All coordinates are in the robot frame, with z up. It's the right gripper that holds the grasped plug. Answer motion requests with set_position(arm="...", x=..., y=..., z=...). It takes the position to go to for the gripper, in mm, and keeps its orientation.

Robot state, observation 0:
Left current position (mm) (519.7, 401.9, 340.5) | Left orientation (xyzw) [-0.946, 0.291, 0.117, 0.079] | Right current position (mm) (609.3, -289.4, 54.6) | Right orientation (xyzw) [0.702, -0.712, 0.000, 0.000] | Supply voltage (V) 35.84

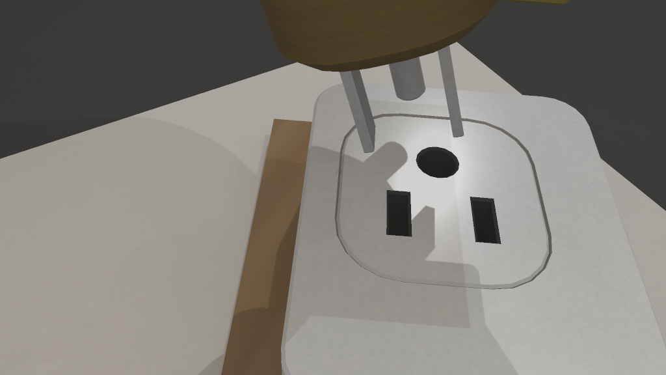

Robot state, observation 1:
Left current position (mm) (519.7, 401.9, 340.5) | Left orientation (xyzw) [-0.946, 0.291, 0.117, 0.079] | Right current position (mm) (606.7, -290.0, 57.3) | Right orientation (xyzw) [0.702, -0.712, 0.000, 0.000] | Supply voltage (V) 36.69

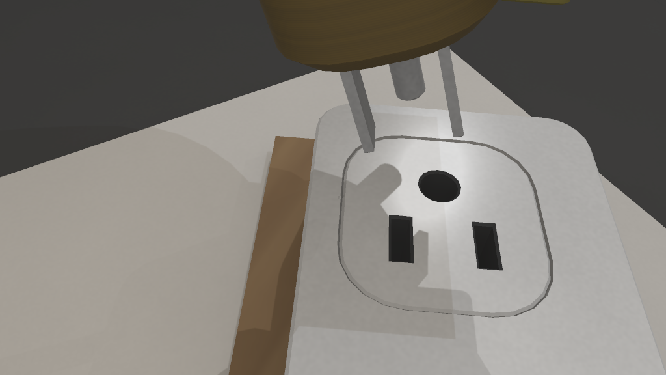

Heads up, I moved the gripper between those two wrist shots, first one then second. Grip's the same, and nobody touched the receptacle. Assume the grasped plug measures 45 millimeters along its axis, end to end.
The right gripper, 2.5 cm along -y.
set_position(arm="right", x=606.7, y=-315.0, z=57.3)
